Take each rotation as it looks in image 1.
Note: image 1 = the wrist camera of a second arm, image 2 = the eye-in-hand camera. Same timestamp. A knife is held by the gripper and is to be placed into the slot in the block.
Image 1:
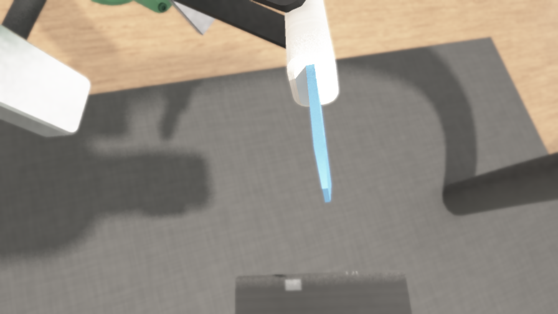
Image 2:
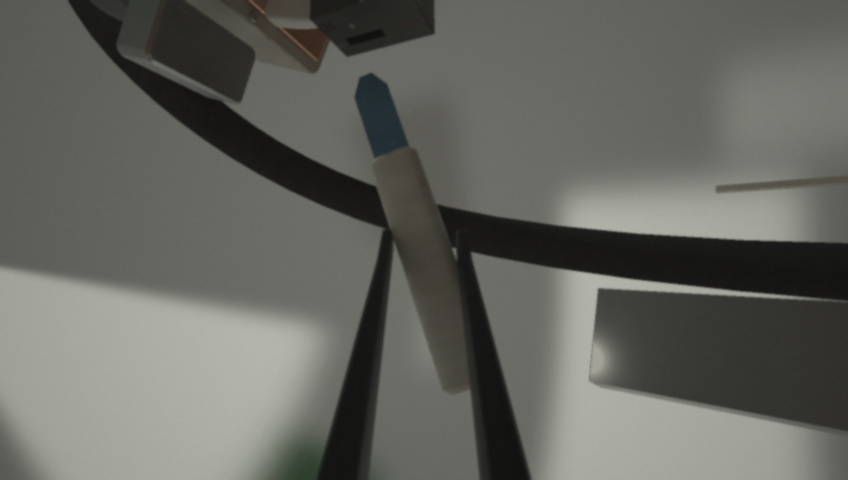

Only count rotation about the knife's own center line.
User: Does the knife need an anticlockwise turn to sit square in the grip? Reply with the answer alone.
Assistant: yes

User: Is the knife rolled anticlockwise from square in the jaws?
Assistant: no
